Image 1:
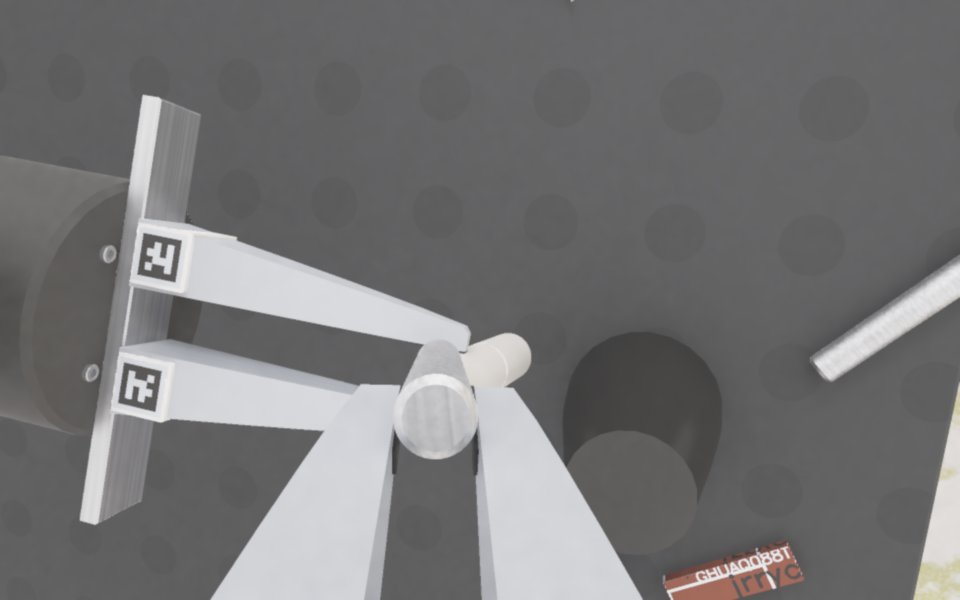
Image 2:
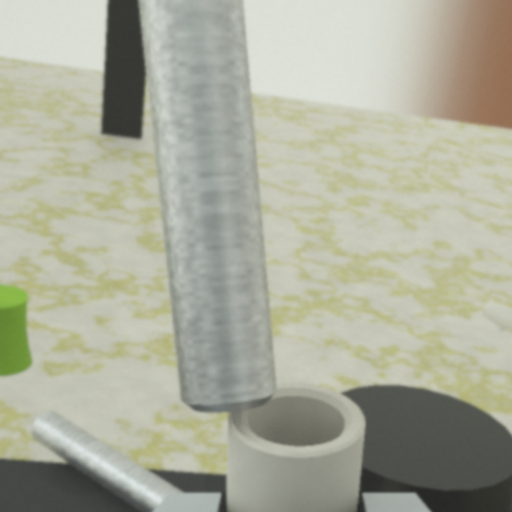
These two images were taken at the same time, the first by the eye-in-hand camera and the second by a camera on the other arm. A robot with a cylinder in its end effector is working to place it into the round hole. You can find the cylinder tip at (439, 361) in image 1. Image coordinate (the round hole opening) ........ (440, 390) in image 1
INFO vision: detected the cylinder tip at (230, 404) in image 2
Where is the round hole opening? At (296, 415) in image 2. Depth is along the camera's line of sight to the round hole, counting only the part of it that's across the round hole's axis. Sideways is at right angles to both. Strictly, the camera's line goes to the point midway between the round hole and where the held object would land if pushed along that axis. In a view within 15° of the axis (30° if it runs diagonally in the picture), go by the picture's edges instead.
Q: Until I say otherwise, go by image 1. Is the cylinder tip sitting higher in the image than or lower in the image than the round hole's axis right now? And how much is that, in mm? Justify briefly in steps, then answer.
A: Tip at (439, 361), round hole at (440, 390)
Gap along the axis ≈ 1.8 mm
Pushed straight in, it lands at (441, 360)
Its miss has a component of 27.3 px up in the image
Scale that way ≈ 3.87 px/mm
Offset = 27.3 / 3.87 = 7.1 mm
Answer: Higher, 7.1 mm
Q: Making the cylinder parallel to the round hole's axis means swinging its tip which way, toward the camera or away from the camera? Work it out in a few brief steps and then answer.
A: Tip at (439, 361)
50 mm back along its center line: (437, 385)
If it were straight, that would be at (341, 398)
The difference has a component of 85.2 px toward the camera
At about 4.9 px/mm, that's 85.2 / 4.9 = 17.4 mm
Its tail end leans asin(17.4 / 50) = 20° that way, so its tip points away from the camera
Answer: Toward
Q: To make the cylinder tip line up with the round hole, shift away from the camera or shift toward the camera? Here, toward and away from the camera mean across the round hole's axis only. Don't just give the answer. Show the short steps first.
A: Image 1: tip at (439, 361), round hole at (440, 390)
Image 2: tip at (230, 404), round hole at (296, 415)
Let g be the gap along the axis, d the offset away from image 1's camera, and s the offset downward in image 1
s ≈ -7.0 mm
In image 1 it looks -3.0 mm out along the axis: 0.4 g + 0.91 d + 0.05 s = -3.0
In image 2 it looks 0.9 mm out along the axis: 0.85 g - 0.42 d + 0.32 s = 0.9
Solving: g = 1.9 mm, d = -3.7 mm
Answer: Away
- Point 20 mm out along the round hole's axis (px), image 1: (408, 406)
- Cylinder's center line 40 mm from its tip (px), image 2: (196, 48)
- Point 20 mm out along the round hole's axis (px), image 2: (304, 259)
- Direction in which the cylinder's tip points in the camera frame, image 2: [0.08, 0.98, 0.17]
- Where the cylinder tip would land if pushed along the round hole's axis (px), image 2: (229, 417)
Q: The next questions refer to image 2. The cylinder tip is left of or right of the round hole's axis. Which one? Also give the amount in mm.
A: Left, 7.9 mm
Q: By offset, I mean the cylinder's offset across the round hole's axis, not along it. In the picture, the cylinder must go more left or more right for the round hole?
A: More right
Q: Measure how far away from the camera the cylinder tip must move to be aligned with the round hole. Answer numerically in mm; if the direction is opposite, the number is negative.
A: 0.9
